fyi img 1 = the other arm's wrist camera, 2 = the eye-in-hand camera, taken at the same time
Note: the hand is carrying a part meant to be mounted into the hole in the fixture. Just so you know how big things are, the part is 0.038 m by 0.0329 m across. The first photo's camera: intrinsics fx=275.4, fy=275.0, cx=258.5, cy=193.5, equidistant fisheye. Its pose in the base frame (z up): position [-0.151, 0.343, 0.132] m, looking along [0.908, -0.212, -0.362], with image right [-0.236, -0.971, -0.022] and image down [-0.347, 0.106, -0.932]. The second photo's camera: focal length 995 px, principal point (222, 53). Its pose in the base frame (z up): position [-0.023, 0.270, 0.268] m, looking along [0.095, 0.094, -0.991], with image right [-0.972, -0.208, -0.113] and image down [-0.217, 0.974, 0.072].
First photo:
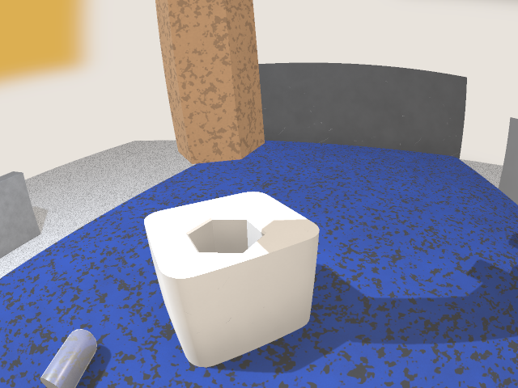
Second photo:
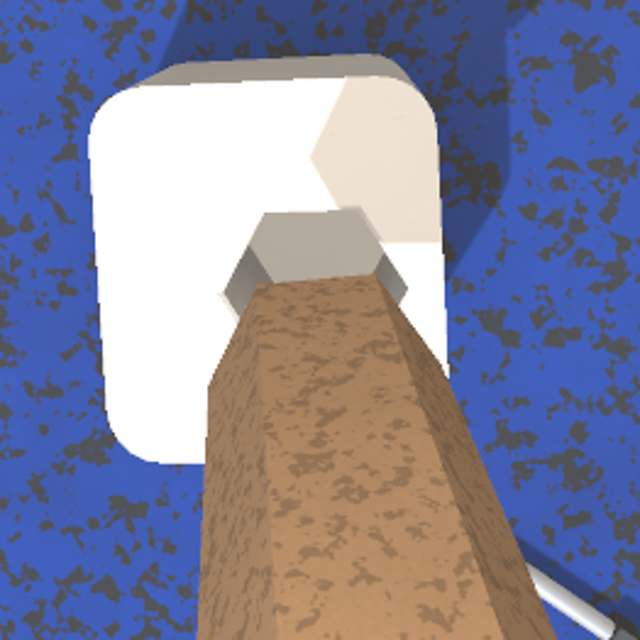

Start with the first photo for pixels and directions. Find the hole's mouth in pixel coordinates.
(225, 233)

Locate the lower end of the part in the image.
(220, 147)

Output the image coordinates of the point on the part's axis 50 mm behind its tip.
(205, 29)

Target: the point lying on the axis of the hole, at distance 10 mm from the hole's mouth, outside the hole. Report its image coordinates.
(223, 214)

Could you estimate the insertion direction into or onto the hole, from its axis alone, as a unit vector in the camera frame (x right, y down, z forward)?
[0.02, 0.93, 0.36]

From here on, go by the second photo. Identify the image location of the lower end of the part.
(324, 373)

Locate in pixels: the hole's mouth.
(314, 291)

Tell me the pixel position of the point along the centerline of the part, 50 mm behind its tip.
(364, 595)

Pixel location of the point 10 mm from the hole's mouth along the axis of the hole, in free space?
(313, 307)

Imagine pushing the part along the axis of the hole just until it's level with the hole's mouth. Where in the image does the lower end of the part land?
(326, 291)

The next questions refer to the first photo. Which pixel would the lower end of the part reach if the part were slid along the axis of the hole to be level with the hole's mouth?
(227, 235)

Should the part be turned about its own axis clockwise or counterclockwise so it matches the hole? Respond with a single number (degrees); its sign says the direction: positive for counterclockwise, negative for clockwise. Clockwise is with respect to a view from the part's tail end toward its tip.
-2

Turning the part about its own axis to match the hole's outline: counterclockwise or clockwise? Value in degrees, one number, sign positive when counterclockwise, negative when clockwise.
-2

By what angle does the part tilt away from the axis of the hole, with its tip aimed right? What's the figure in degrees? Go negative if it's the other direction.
4

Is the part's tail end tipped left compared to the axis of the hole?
yes

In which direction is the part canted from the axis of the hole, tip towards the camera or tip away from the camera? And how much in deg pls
away, 8 degrees

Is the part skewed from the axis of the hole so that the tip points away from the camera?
yes

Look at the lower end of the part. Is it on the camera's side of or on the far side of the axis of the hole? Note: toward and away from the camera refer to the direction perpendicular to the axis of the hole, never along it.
camera's side

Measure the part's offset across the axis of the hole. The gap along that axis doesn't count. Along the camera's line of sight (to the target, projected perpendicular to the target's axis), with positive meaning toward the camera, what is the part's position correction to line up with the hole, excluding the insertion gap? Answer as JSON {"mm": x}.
{"mm": -2.3}

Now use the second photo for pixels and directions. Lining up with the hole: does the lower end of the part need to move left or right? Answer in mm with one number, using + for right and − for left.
-2.4

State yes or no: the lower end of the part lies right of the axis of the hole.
yes

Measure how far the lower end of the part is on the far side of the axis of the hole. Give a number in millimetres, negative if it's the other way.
-0.1

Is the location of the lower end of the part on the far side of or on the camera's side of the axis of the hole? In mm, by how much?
camera's side, 0.1 mm
